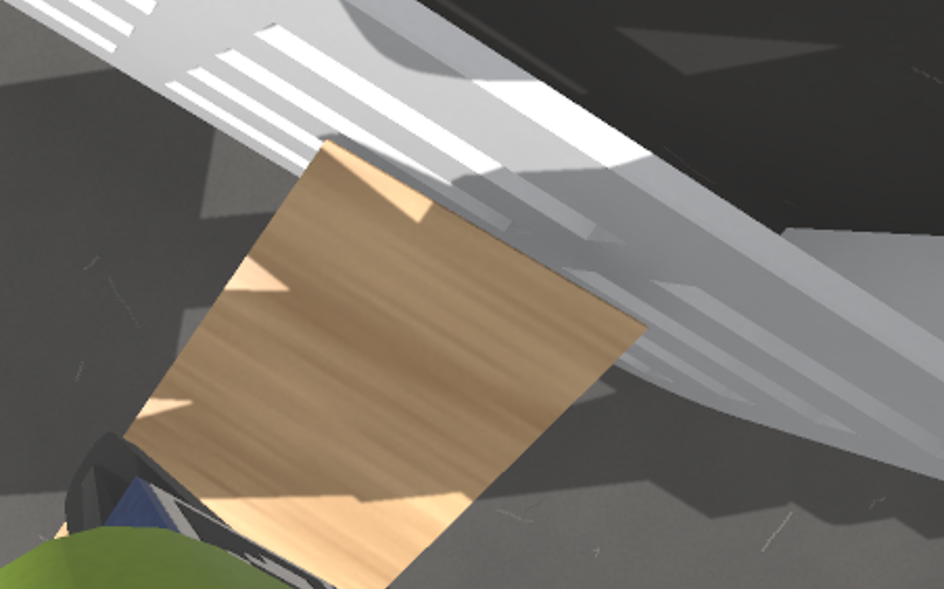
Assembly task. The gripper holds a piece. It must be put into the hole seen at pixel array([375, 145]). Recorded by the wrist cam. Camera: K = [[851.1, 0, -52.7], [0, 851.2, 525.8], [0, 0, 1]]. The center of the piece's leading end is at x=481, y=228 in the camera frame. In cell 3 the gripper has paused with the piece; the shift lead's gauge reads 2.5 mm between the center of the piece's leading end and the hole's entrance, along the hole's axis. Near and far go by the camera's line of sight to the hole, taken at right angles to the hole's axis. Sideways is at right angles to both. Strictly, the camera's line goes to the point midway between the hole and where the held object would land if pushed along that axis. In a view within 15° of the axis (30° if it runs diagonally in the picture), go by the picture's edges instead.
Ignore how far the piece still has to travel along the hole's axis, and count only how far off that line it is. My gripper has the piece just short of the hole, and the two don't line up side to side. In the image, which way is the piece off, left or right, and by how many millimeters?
Right, 15.6 mm

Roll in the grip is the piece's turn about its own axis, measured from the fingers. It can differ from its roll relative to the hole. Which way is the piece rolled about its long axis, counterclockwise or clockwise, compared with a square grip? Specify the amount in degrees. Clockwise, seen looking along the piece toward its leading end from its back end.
Counterclockwise, 16°

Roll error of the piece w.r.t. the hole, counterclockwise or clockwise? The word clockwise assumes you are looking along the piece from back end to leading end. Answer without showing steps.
Counterclockwise

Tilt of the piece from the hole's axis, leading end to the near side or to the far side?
Near side

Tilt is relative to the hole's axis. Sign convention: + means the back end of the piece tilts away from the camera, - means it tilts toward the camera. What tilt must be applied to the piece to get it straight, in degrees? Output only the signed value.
-11
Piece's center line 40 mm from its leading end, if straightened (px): x=280, y=506
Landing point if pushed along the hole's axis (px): x=495, y=208
